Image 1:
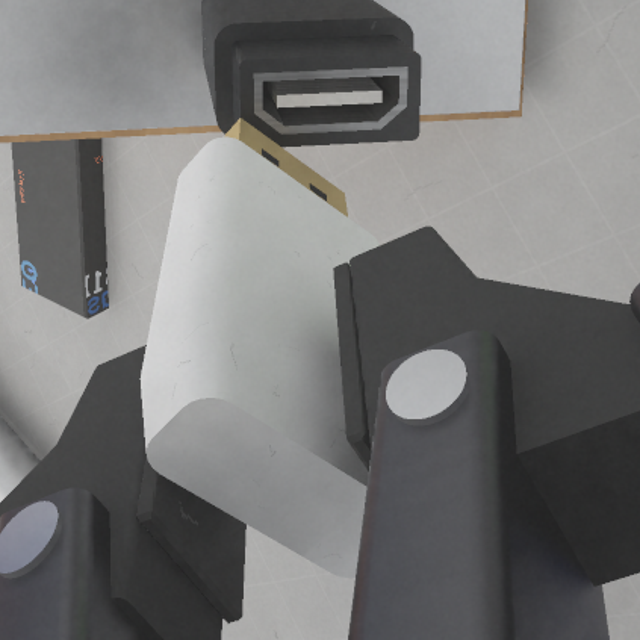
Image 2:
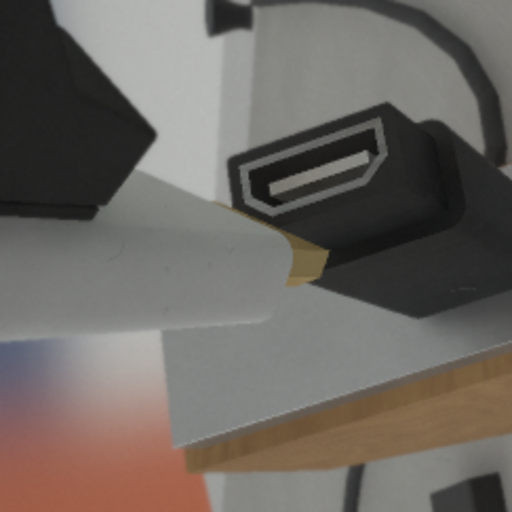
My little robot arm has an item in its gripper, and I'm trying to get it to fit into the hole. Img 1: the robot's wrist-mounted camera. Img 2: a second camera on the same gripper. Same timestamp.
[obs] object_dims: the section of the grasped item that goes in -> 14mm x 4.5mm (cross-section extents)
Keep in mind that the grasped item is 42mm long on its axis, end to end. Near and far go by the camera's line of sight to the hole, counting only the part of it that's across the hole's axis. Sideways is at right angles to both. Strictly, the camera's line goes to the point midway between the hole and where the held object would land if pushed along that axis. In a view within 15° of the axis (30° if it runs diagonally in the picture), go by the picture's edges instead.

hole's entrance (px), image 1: [331, 101]
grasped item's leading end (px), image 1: [279, 169]
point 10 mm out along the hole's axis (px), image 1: [351, 128]
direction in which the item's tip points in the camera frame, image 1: [0.01, -0.41, 0.91]
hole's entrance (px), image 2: [314, 170]
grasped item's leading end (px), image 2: [267, 247]
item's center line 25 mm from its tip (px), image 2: [28, 237]
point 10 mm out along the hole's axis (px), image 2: [252, 137]
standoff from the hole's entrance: 1.1 mm
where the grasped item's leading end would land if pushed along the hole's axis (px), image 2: [273, 249]
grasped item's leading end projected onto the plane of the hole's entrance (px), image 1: [278, 166]

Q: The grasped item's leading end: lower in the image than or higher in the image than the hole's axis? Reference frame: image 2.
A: lower

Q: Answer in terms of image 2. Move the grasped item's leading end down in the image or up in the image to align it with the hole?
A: up

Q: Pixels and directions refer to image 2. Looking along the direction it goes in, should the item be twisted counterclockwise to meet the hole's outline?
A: Yes.

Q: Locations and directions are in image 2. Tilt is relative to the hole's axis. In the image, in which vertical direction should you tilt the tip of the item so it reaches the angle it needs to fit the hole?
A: Down

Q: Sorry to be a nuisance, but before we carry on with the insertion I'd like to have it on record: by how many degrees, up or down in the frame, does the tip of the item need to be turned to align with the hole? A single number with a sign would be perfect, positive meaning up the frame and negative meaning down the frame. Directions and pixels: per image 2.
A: -12°

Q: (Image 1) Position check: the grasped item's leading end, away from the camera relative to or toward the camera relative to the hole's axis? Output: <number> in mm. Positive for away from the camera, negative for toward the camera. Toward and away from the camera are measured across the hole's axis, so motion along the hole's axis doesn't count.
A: +3.6

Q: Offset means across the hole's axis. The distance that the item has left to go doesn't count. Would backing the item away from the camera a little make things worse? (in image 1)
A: Yes
